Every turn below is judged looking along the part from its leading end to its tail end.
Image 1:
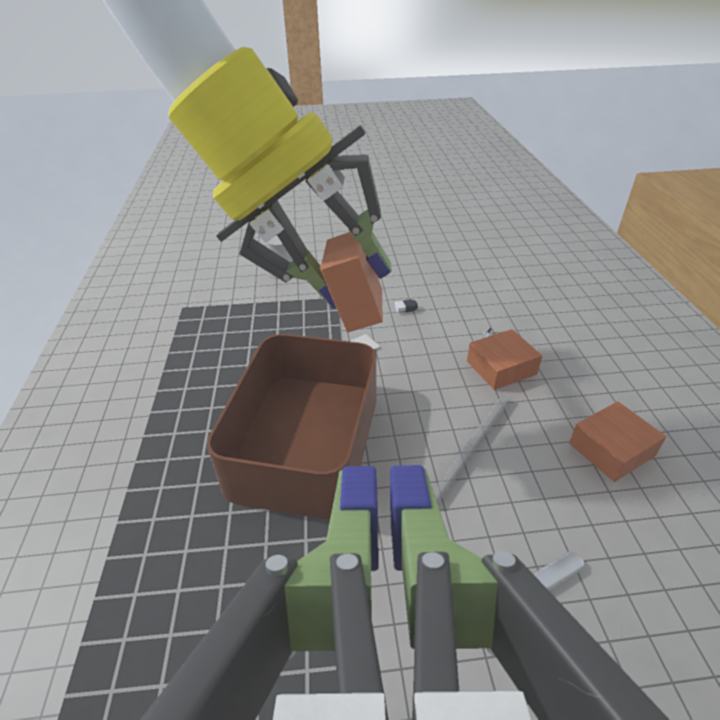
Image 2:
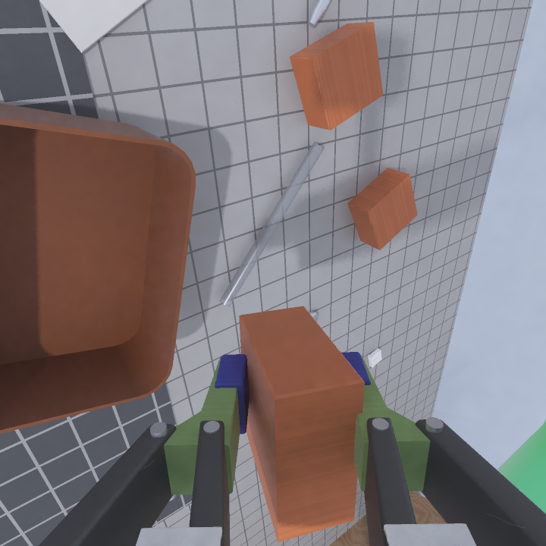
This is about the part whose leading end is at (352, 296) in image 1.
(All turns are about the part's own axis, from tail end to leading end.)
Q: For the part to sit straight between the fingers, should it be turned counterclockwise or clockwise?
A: counterclockwise
